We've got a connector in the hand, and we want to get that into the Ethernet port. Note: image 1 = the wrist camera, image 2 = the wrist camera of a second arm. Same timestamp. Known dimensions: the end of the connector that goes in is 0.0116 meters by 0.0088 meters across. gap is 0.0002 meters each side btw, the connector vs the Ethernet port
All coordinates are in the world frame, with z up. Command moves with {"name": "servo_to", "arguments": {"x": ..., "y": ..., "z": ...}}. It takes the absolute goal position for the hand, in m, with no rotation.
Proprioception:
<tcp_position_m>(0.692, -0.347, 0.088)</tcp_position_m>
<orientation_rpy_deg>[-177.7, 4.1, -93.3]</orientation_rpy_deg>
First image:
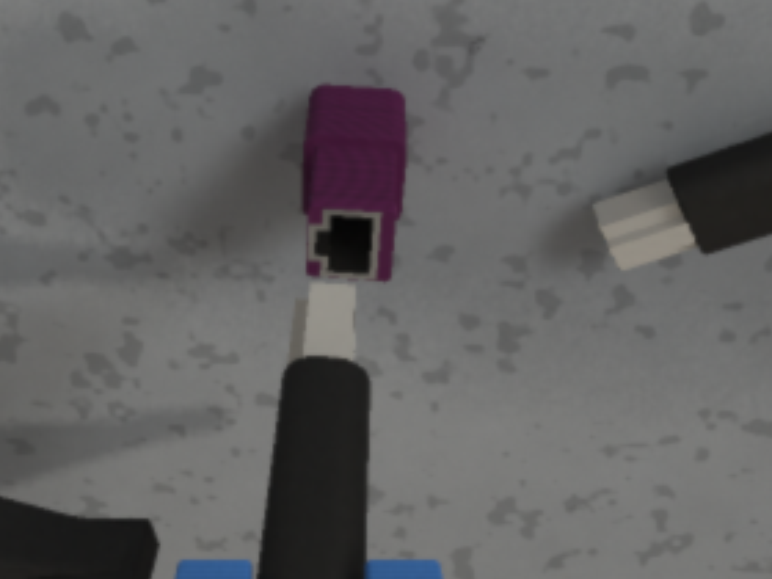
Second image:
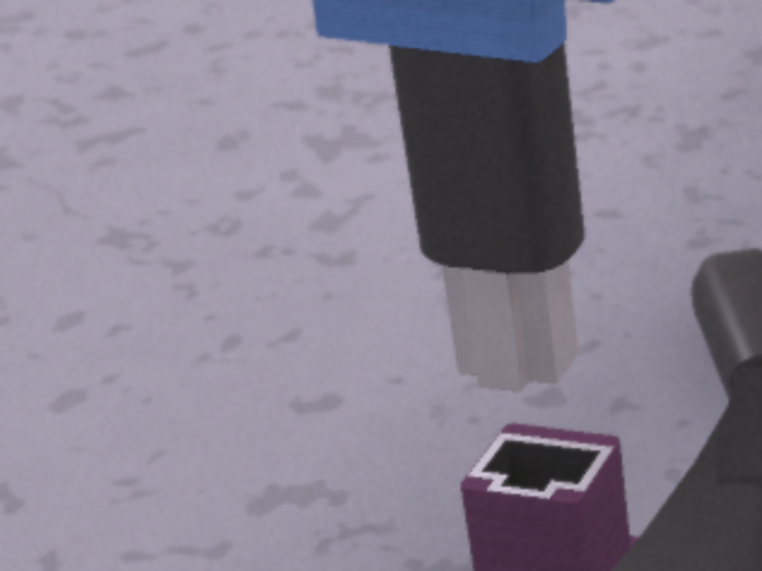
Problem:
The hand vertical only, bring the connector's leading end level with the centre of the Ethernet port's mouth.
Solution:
{"name": "servo_to", "arguments": {"x": 0.692, "y": -0.347, "z": 0.074}}
